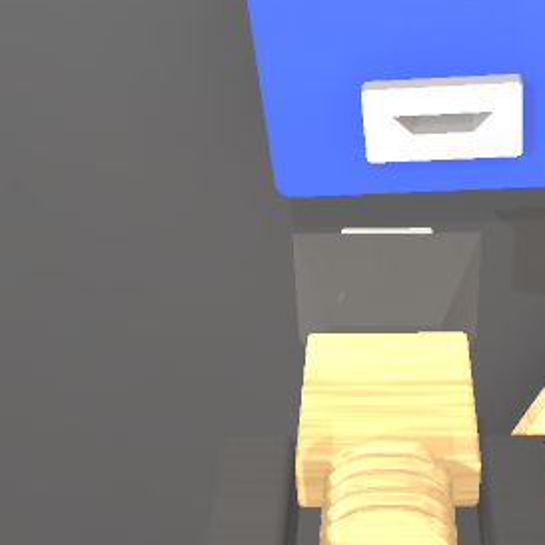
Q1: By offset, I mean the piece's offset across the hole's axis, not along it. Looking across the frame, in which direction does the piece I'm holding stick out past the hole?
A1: To the left.
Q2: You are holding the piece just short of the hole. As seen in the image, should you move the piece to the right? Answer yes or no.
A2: Yes
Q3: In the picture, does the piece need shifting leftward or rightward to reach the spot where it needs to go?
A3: It needs shifting rightward.
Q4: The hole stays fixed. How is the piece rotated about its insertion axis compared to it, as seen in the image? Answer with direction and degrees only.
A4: clockwise 4 degrees
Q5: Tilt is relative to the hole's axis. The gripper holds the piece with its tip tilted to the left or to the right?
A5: The tip is tilted to the left.
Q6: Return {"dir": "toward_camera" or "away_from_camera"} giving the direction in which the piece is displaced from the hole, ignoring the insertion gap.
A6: {"dir": "away_from_camera"}
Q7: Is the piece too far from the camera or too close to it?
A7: Too far from the camera, by 12.9 mm.
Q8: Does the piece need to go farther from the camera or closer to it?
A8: Closer to the camera, by 12.9 mm.
